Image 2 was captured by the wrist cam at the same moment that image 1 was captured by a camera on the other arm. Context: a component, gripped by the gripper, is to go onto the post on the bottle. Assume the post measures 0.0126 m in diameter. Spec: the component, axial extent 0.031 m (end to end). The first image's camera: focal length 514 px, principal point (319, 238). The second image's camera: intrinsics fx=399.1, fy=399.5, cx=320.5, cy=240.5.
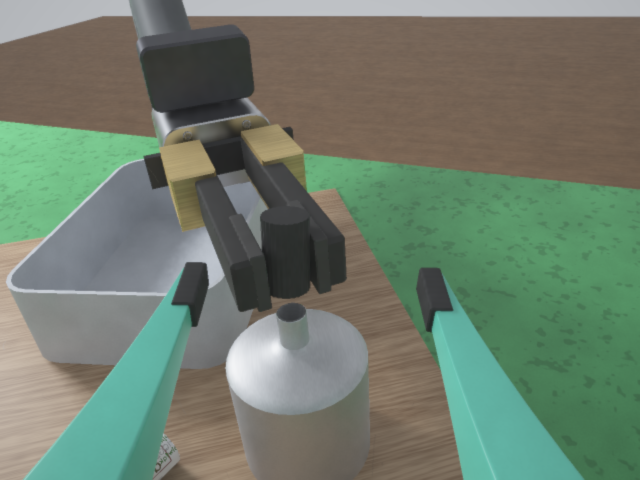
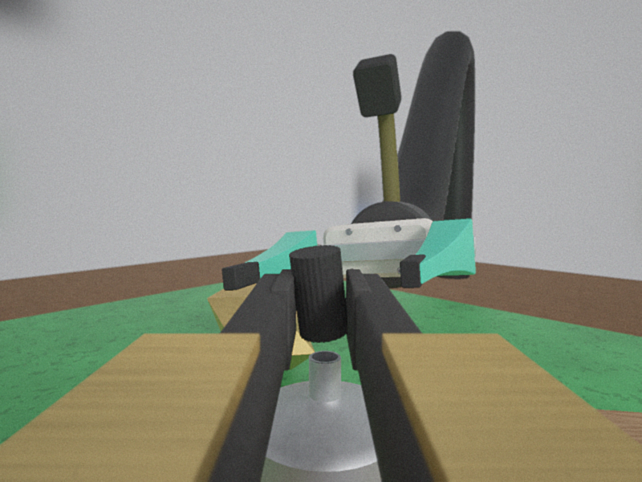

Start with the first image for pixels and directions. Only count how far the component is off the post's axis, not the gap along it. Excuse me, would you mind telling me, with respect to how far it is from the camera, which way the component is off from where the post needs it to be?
Too far from the camera
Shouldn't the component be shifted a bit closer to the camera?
Yes
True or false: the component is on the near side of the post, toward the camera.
False
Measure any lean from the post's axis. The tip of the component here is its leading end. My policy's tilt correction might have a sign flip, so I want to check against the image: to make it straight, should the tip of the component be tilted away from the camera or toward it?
The tip should be tilted away from the camera.
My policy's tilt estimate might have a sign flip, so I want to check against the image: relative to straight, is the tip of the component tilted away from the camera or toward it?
The tip is tilted toward the camera.
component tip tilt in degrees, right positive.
-5
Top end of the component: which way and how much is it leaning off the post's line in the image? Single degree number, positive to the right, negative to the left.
5°
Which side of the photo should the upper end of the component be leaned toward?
The left.
